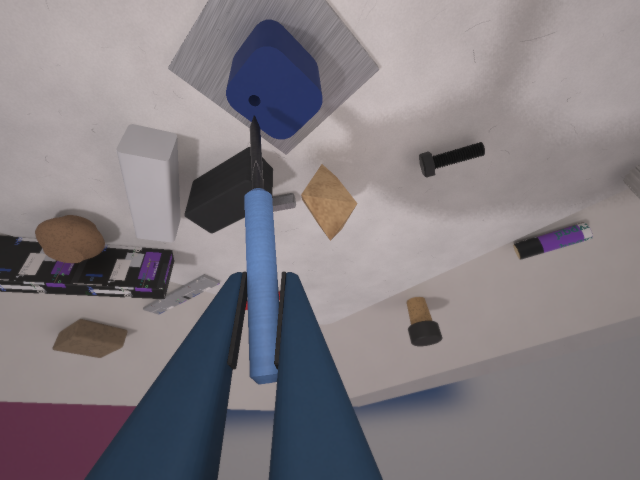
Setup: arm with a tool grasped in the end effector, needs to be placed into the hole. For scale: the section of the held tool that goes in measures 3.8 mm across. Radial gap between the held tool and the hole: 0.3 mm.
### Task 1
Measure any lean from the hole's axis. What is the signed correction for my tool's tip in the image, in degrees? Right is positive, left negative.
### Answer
6°
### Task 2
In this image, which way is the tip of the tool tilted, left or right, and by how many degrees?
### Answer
Left, 6 degrees
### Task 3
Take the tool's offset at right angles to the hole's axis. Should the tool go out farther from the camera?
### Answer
No
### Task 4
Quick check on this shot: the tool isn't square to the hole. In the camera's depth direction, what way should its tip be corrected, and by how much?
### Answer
Away from the camera, 14°
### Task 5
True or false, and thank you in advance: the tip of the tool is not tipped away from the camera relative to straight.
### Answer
True
